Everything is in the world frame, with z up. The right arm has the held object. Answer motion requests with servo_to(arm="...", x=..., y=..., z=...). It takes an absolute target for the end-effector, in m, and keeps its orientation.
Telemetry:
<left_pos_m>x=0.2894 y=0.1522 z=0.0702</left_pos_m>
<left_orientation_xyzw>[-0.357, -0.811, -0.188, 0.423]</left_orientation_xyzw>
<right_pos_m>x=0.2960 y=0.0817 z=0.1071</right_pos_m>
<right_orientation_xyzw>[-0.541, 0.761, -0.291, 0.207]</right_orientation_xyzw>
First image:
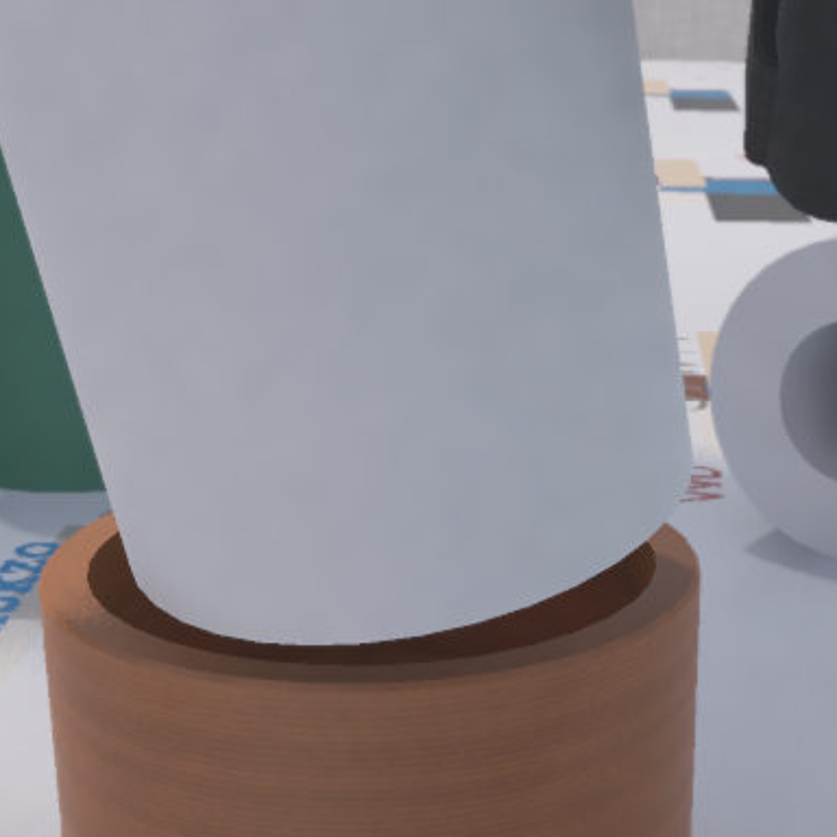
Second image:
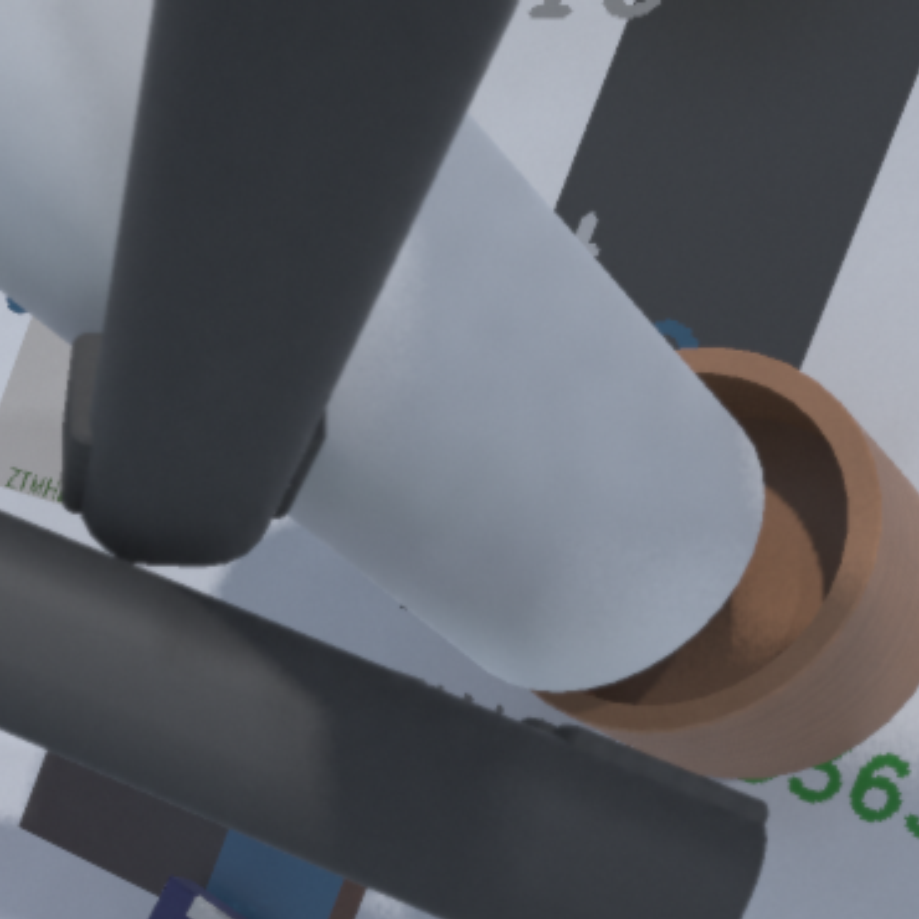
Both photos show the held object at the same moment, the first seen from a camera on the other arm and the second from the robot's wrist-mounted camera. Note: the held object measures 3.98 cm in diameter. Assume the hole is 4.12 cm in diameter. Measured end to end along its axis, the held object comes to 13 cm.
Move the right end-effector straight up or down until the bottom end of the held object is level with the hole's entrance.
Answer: servo_to(arm="right", x=0.2960, y=0.0817, z=0.1005)
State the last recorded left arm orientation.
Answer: [-0.357, -0.811, -0.188, 0.423]
